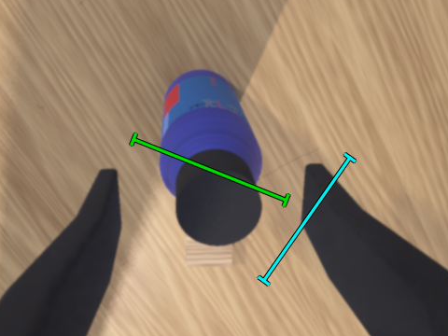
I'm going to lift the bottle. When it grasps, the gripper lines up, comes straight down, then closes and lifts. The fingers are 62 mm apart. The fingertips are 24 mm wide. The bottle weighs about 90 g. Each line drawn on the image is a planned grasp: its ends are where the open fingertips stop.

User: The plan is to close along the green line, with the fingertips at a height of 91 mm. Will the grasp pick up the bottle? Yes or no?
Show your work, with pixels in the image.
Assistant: Open fingertips: [133, 139] and [286, 200]
Way in: clear.
The fingers overlap it by 23 mm from their tips.
Width at the pads: 30 mm
Once gripped, the pads press on it about 25° from head-on.
Weight: about 90 g
Center of mass: [206, 137], 3 mm horizontally from the middle of where it's gripped
The pads can hold that.
Answer: Yes
